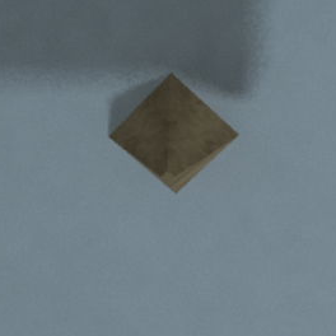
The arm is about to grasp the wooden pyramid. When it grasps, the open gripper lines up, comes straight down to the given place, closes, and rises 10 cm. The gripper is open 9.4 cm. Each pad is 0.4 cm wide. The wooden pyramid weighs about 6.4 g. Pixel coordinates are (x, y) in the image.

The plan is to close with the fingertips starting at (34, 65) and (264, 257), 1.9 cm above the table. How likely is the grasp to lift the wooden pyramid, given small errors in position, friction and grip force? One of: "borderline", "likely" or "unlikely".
likely
